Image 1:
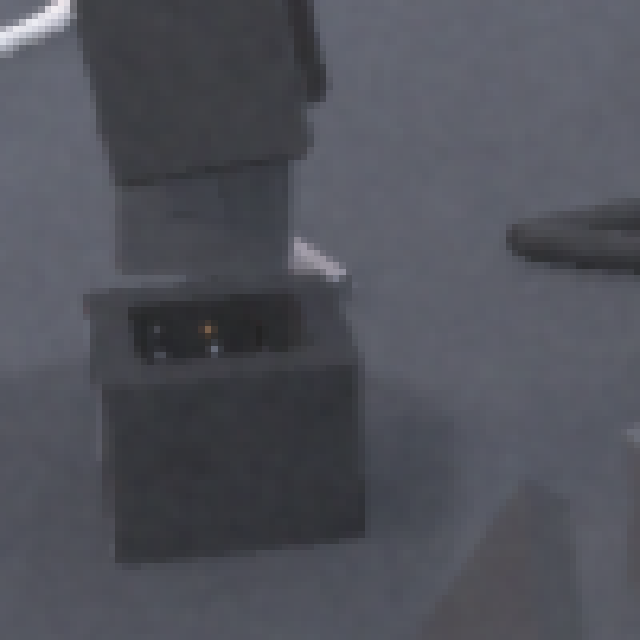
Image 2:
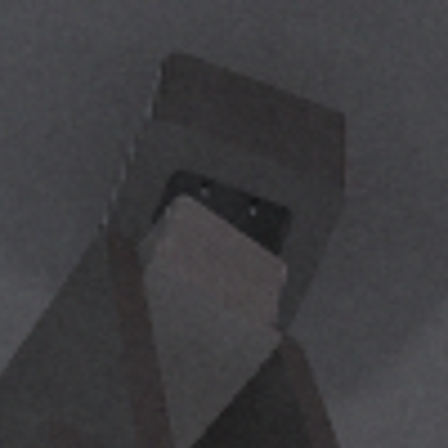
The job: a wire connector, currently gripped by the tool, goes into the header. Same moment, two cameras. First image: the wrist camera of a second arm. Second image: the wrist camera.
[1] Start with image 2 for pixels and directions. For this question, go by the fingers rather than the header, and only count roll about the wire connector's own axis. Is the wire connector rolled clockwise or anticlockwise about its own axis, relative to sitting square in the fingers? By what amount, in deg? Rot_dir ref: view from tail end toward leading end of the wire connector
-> 1° anticlockwise
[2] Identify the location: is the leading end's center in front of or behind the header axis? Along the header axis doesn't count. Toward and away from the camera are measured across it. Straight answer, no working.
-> in front
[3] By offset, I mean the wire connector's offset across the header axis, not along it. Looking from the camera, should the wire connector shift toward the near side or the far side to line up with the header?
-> Far side
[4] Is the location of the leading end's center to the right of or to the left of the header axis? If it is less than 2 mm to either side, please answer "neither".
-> neither
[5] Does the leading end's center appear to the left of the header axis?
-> yes
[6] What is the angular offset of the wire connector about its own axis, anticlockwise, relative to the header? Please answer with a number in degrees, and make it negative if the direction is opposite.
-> -14
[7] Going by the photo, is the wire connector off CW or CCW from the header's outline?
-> It's off 14° CW.
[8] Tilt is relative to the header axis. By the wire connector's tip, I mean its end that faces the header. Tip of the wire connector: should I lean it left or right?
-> Left.
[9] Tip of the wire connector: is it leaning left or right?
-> Right.
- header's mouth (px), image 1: (218, 326)
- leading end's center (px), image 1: (207, 246)
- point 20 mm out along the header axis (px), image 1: (209, 159)
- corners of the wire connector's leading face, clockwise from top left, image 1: (131, 212), (299, 219), (287, 281), (111, 275)
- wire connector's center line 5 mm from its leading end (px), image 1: (206, 205)
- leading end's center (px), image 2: (187, 290)
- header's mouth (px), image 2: (206, 259)
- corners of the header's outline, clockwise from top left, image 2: (173, 164), (298, 211), (236, 350), (117, 305)
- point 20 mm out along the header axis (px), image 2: (190, 343)
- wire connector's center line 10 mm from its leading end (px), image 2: (173, 333)
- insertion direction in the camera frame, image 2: [0.21, -0.42, 0.88]
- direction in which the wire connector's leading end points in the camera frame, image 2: [0.27, -0.41, 0.87]
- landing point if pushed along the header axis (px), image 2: (196, 247)
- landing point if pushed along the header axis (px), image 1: (212, 333)
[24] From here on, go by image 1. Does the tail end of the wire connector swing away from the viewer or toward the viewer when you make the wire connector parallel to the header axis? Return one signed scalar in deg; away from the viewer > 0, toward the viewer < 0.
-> 3
